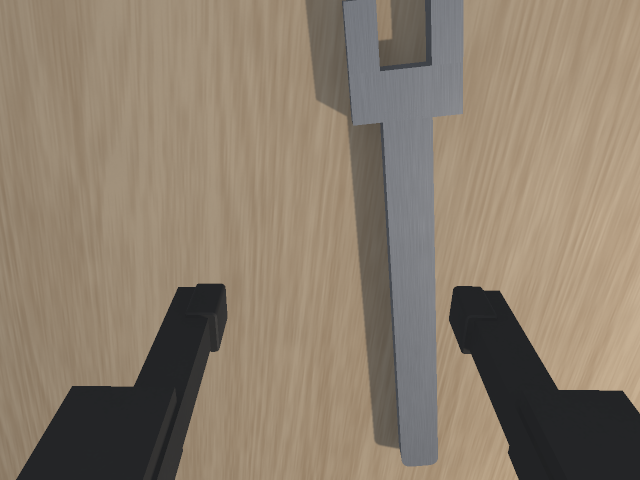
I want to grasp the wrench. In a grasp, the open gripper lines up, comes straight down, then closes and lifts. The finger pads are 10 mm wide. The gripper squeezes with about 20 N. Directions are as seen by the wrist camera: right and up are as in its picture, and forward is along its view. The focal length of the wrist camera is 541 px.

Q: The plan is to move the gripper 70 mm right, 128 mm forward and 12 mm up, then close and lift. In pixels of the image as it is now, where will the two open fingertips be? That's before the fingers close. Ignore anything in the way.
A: (398, 252) and (523, 253)

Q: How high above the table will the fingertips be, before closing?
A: 6 mm

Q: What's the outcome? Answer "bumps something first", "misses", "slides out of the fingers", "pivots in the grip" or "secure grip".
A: bumps something first
